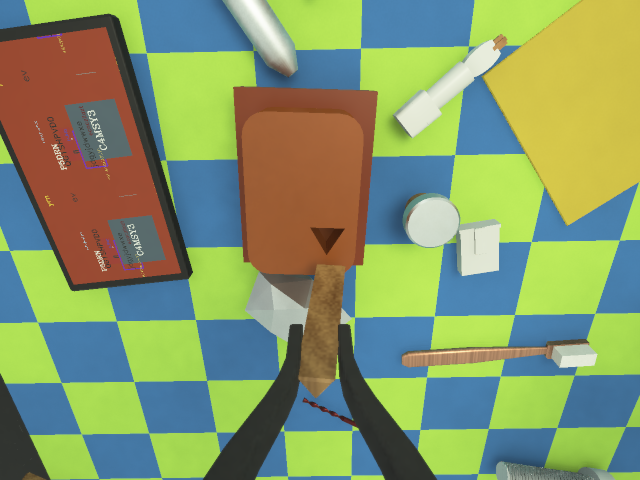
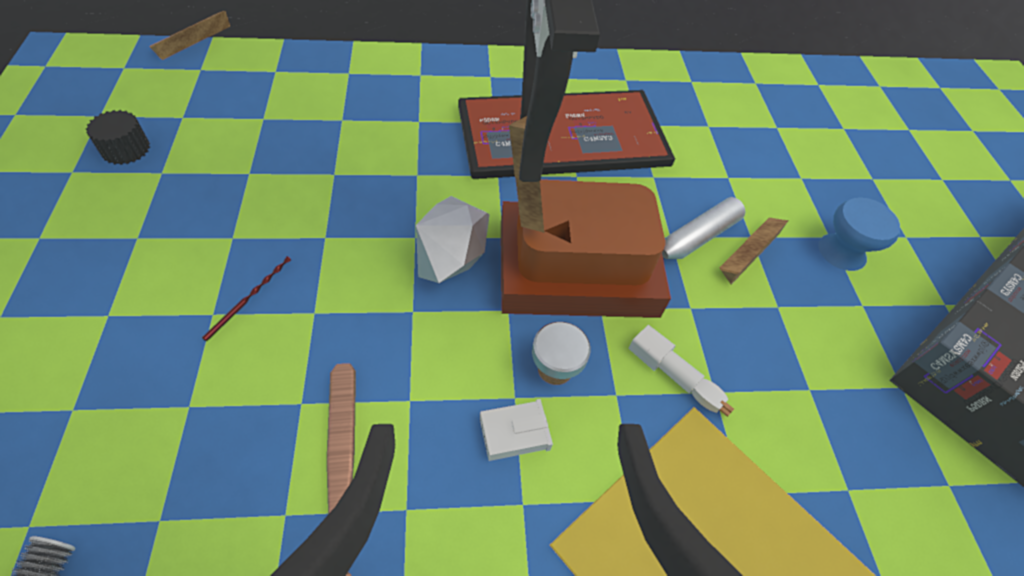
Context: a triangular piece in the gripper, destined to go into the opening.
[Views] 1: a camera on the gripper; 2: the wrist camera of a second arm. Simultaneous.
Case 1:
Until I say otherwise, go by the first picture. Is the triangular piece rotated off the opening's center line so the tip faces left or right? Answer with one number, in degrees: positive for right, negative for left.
7

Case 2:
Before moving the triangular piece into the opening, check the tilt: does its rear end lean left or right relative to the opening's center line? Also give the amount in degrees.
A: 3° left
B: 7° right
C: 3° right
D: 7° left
D

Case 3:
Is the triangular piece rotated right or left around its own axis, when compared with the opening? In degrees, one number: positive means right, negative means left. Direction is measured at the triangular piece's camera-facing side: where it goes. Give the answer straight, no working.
-2

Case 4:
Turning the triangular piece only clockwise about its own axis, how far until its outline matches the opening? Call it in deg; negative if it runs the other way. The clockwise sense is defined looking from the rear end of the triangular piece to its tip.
2

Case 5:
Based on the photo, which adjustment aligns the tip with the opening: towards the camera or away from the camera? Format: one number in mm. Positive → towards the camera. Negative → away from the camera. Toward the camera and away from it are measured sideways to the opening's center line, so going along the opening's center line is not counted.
13.2

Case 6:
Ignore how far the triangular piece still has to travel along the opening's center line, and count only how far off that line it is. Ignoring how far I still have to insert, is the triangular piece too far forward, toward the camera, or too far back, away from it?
It's too far back.

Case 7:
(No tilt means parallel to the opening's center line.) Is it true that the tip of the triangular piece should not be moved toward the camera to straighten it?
Yes

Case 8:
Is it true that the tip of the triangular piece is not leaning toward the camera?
No
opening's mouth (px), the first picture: (327, 237)
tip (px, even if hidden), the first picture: (331, 270)
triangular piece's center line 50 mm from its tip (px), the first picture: (317, 366)
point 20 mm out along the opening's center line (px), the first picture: (328, 257)
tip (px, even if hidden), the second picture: (536, 226)
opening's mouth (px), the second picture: (561, 231)
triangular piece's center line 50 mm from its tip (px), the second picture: (527, 137)
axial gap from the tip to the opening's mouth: 5.6 mm
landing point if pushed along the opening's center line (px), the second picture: (534, 233)
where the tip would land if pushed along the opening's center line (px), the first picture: (330, 264)

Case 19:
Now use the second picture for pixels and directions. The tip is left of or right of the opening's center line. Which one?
left

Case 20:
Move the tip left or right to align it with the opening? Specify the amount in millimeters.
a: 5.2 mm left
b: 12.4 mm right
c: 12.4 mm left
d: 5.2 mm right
b
